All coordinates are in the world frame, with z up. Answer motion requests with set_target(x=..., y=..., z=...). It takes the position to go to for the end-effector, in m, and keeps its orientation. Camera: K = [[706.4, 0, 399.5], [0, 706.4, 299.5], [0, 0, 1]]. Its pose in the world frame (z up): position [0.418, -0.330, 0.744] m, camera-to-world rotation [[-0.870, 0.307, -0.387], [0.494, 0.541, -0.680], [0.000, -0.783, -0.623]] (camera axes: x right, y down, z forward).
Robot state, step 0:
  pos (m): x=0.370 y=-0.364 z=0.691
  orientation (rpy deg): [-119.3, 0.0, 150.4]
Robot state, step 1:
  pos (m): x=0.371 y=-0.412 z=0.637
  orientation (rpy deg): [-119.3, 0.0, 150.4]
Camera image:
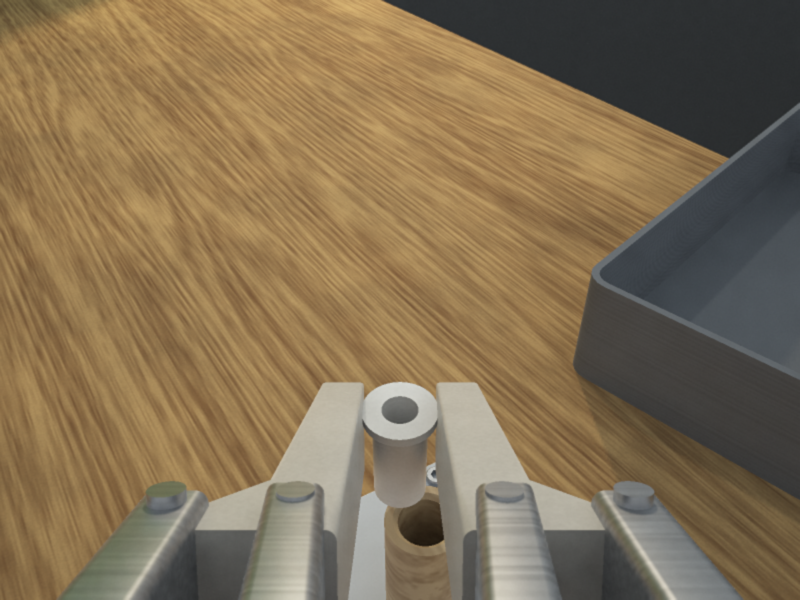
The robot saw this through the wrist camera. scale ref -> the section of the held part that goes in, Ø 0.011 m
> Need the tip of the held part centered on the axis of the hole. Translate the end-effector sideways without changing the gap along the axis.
set_target(x=0.368, y=-0.407, z=0.637)
